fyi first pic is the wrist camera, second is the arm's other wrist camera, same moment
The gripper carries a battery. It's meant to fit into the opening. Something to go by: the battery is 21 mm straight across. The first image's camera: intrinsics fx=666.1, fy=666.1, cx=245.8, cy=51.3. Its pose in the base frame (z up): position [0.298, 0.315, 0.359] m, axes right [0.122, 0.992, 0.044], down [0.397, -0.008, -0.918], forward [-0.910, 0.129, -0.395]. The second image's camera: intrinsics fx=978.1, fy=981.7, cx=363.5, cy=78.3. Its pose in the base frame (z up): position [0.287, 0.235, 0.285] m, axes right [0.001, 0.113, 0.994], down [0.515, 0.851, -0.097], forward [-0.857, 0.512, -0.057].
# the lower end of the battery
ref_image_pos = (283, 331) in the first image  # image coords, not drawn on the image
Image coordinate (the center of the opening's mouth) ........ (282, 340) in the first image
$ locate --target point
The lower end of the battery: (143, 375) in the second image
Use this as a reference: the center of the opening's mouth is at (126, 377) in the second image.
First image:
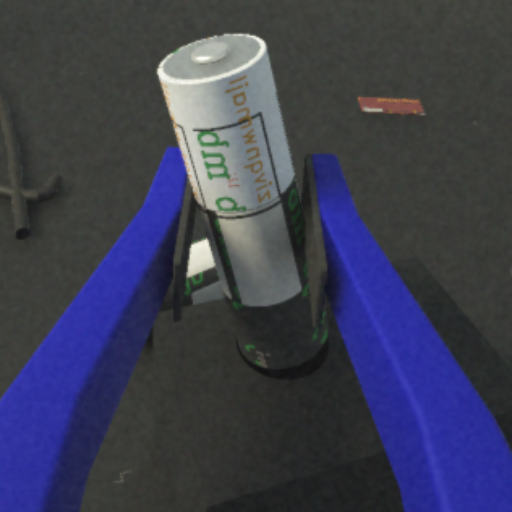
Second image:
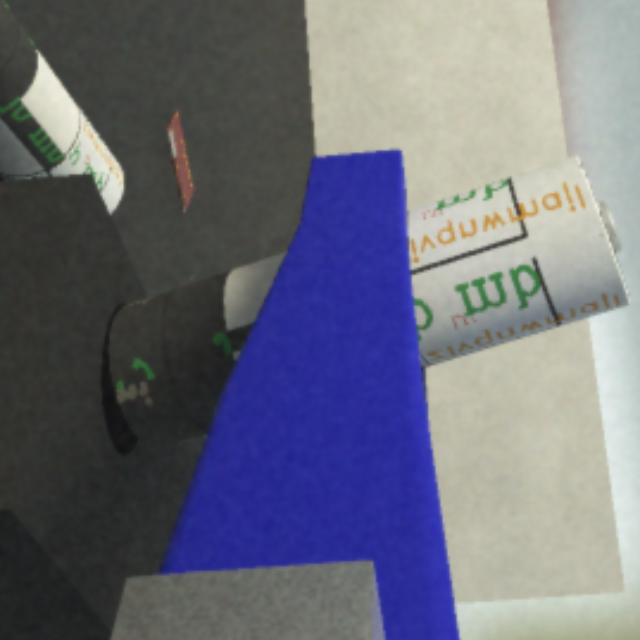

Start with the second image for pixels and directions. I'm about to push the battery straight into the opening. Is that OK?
Not yet. Tilt the battery's tail end 12° toward the bottom of the picture and 9° away from the viewer, pivoting on its tip. Then guide it straight in.
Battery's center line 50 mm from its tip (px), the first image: (234, 145)
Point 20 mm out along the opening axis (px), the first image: (288, 271)
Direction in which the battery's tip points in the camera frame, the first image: [0.21, 0.90, 0.38]
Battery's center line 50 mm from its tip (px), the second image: (465, 272)
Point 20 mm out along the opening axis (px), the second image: (260, 366)
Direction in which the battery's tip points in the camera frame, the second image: [-0.93, 0.33, 0.15]
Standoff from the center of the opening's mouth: 2.6 mm
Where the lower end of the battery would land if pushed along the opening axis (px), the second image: (126, 377)
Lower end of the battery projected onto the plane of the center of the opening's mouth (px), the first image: (282, 340)
